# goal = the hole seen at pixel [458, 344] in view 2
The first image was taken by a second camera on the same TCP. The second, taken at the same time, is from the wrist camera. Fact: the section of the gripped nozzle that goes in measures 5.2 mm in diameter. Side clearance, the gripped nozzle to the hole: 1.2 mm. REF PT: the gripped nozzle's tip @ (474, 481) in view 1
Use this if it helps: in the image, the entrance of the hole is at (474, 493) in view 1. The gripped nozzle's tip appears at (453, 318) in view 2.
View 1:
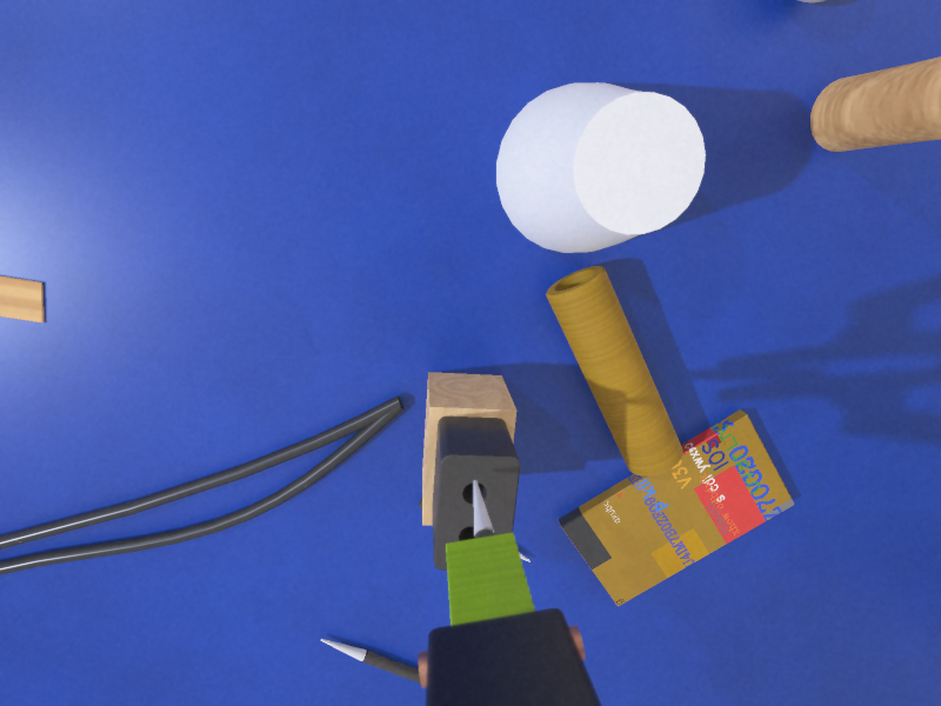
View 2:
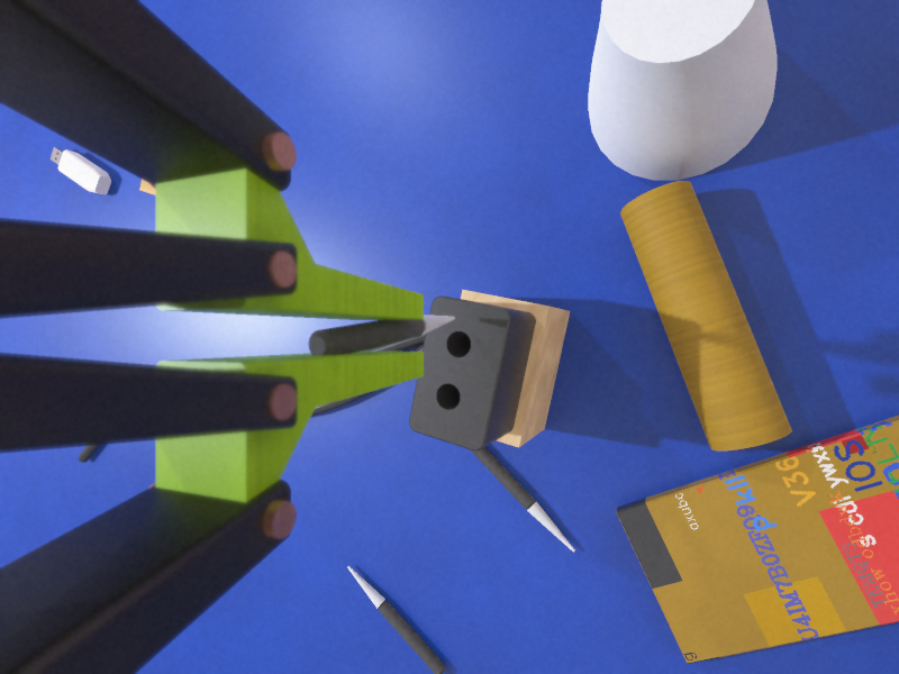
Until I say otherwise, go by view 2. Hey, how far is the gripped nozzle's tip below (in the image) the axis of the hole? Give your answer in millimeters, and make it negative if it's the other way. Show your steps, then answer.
Tip at (453, 318), hole at (458, 344)
Gap along the axis ≈ 5.3 mm
Pushed straight in, it lands at (460, 318)
Its miss has a component of 25.8 px toward the top of the picture
Scale that way ≈ 3.52 px/mm
Offset = 25.8 / 3.52 = 7.3 mm
Final answer: -7.3

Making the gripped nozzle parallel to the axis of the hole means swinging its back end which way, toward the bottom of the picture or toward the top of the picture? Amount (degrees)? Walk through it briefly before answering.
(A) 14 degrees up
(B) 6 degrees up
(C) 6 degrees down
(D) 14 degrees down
Tip at (453, 318)
50 mm back along its center line: (350, 339)
If it were straight, that would be at (350, 309)
The difference has a component of 29.4 px toward the bottom of the picture
At about 5.34 px/mm, that's 29.4 / 5.34 = 5.5 mm
Its back end leans asin(5.5 / 50) = 6° that way, so its tip points toward the top of the picture
Final answer: B
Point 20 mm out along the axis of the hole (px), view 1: (481, 533)
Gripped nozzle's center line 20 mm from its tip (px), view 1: (483, 528)
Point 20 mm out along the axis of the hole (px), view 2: (428, 345)
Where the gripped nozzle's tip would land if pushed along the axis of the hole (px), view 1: (473, 472)

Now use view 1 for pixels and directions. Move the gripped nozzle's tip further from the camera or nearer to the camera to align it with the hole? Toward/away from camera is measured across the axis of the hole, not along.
Further

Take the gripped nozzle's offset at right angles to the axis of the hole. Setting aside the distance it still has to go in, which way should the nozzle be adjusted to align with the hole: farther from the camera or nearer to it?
Farther
